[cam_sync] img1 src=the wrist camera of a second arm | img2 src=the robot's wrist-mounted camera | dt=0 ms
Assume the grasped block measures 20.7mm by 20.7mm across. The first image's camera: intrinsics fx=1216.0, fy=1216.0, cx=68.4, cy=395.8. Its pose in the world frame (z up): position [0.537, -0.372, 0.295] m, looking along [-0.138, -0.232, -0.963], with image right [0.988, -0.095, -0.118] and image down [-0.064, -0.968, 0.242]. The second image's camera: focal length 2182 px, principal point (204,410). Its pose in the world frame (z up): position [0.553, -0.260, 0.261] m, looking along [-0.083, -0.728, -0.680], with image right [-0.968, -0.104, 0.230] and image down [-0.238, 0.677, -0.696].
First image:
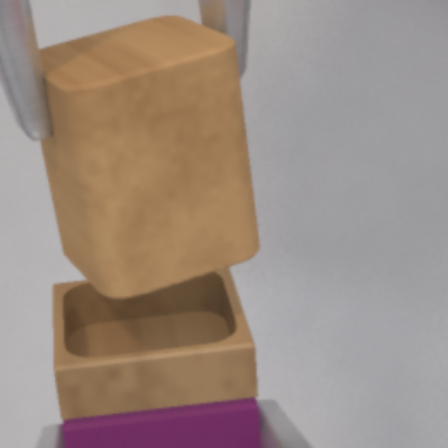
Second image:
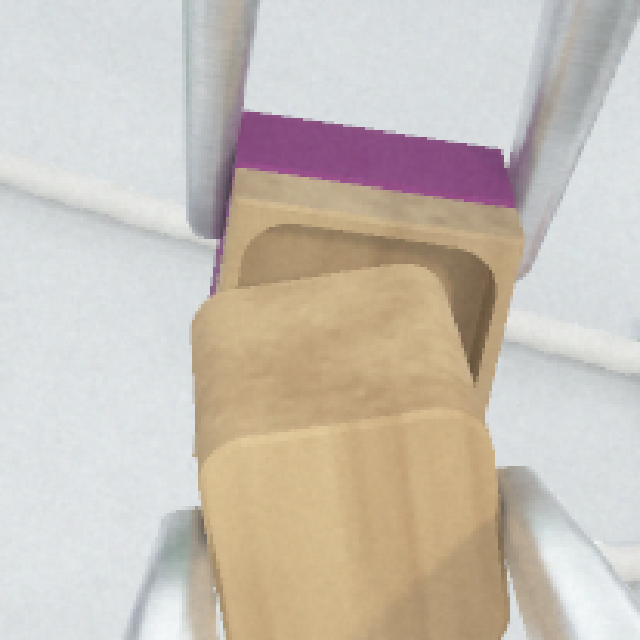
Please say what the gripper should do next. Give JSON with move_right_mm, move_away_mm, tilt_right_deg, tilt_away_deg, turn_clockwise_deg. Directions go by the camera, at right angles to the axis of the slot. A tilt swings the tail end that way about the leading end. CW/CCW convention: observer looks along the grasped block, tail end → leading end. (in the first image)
{"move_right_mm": -2.3, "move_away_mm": -0.1, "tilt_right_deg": 4, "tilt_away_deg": 0, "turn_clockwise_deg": 17}

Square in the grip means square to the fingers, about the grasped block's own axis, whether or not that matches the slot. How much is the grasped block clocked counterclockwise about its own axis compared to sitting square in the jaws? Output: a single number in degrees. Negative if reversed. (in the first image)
1

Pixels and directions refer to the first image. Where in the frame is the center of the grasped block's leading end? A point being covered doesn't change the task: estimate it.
(158,252)

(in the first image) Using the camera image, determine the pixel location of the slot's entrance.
(146,311)

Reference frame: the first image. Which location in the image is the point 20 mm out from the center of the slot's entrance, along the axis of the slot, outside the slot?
(130,162)

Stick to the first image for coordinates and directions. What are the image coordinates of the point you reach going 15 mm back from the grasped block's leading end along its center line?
(139,137)

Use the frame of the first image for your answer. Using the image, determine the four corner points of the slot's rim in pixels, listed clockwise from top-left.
(62,285), (219,266), (241,339), (64,361)

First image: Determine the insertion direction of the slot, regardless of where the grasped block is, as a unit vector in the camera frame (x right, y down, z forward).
[0.12, 0.86, 0.50]

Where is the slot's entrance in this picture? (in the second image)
(354,352)

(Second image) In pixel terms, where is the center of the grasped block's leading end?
(329,390)

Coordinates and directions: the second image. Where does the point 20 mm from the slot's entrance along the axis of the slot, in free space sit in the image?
(362,464)

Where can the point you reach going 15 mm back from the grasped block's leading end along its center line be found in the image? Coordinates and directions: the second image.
(344,480)

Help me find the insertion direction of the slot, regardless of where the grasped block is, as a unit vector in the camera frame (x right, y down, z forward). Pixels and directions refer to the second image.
[0.03, -0.45, 0.89]

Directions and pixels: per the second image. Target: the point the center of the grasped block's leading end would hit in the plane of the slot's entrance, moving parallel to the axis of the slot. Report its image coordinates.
(327,348)

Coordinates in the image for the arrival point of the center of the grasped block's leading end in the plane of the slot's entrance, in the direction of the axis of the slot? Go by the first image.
(164,309)

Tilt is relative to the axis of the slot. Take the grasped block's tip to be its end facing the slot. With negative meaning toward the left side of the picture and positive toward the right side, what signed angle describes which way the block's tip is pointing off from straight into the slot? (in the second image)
-3°

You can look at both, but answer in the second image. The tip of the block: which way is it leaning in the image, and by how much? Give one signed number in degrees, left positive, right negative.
3°
